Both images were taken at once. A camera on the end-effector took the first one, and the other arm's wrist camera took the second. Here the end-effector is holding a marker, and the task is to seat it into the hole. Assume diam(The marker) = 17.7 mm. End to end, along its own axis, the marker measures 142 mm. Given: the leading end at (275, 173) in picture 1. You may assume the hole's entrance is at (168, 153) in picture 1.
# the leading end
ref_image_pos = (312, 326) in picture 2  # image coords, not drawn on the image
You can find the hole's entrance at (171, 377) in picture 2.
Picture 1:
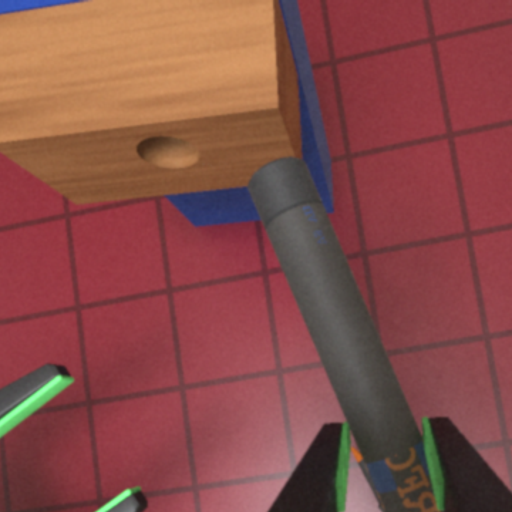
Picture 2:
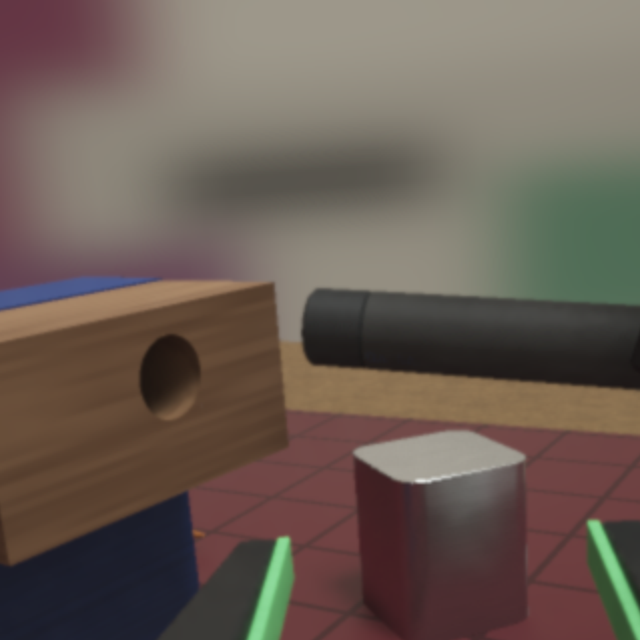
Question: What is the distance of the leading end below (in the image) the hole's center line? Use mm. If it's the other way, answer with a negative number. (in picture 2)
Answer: -13
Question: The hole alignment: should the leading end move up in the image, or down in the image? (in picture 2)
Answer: down
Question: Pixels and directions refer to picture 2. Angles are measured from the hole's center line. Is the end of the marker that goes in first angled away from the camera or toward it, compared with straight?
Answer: toward
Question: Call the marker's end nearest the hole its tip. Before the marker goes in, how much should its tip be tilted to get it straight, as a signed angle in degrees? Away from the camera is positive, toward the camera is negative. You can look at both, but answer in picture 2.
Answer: +20°
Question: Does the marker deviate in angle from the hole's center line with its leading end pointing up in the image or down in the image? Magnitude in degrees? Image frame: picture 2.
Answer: 0 degrees
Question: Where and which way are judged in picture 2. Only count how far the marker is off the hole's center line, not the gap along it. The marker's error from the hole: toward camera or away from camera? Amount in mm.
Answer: Away from camera, 31 mm.
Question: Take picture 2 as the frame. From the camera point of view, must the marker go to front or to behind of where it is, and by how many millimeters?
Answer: To front, 31 mm
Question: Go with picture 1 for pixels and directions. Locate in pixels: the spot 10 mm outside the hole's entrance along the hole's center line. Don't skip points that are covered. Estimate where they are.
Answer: (169, 185)
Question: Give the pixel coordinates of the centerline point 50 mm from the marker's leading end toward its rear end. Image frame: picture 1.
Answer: (345, 336)
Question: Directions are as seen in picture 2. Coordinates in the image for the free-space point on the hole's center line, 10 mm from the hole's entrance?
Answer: (205, 380)
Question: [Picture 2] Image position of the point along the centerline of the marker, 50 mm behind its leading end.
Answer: (533, 341)
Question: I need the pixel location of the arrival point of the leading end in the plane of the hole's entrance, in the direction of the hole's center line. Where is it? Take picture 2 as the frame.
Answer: (268, 324)
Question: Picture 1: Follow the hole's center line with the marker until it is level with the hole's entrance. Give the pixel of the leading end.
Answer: (273, 129)
